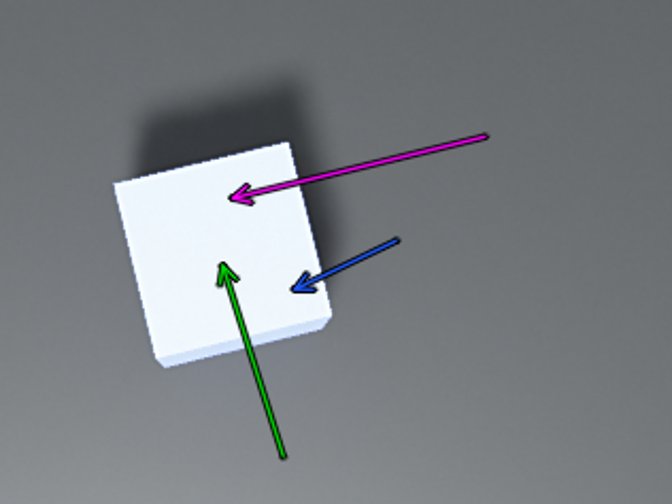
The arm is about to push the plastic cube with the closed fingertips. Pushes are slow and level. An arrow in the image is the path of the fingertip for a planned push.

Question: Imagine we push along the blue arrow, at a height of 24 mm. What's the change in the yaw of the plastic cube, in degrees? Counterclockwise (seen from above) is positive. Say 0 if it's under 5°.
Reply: -23
